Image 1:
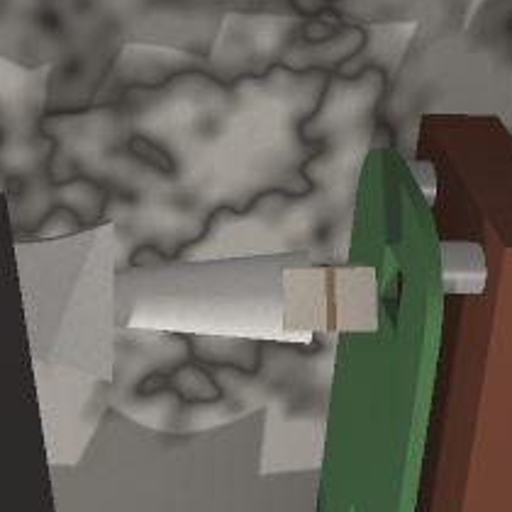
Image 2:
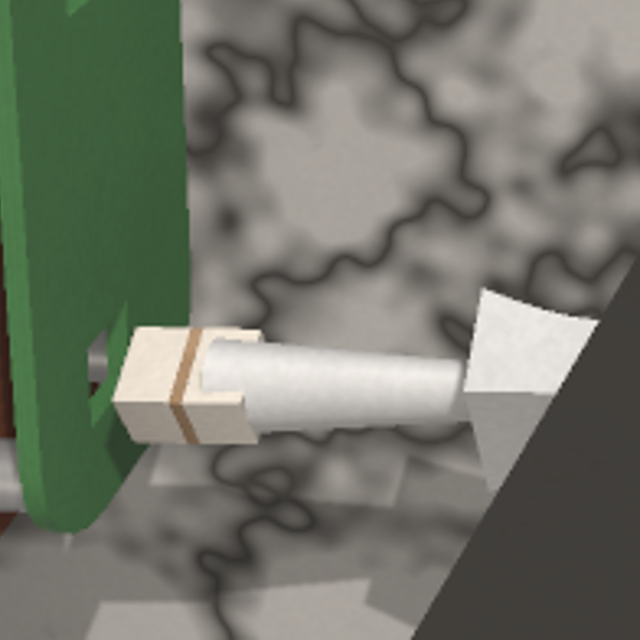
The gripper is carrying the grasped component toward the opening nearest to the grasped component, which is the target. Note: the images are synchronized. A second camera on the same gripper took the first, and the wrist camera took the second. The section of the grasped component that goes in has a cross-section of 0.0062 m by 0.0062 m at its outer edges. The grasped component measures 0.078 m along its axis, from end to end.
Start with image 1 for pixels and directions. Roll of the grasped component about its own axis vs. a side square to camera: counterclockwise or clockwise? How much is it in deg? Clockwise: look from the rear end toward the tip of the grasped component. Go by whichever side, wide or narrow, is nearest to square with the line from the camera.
Clockwise, 5°
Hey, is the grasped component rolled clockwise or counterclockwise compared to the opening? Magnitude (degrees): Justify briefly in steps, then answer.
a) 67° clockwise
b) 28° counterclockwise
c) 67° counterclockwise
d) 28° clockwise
Across its tip, its midline runs from [369, 265] to [371, 327]
Matched to the opening, that would run from [372, 269] to [368, 322]
So it's rolled about 28° counterclockwise
Answer: b
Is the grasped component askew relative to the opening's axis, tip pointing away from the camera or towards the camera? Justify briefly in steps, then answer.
If it were straight, the grasped component would be seen about 75° from end-on
It's seen about 78° from end-on
Its rear end leans 78 - 75 = 3° away from the camera, so its tip points towards the camera
Answer: Towards
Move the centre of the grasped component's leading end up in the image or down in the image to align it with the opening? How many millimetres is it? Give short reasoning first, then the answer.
Tip at [370, 296], opening at [391, 287]
Gap along the axis ≈ 2.7 mm
Pushed straight in, it lands at [396, 296]
Its miss has a component of 8.9 px down in the image
Scale that way ≈ 10.03 px/mm
Offset = 8.9 / 10.03 = 0.9 mm
Answer: Up, 0.9 mm
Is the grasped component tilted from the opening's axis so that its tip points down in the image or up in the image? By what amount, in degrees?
Up, 1°
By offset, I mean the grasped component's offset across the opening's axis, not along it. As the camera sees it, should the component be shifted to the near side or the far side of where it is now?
the far side
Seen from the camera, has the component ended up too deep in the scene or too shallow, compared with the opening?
Too shallow
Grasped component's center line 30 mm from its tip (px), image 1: [77, 297]
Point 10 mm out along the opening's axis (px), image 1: [296, 286]
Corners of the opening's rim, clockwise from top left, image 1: [386, 242], [403, 277], [395, 333], [379, 296]
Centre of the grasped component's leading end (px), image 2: [133, 384]
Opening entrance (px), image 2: [108, 364]
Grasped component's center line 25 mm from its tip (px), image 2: [465, 391]
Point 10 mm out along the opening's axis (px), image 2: [238, 374]
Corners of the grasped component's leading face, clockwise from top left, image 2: [135, 326], [155, 368], [132, 442], [111, 401]
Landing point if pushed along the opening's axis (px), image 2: [97, 381]
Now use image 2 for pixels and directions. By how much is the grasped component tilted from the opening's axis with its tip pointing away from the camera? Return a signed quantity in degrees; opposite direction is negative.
-1
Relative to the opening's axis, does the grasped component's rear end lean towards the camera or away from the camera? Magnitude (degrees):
Away, 1°
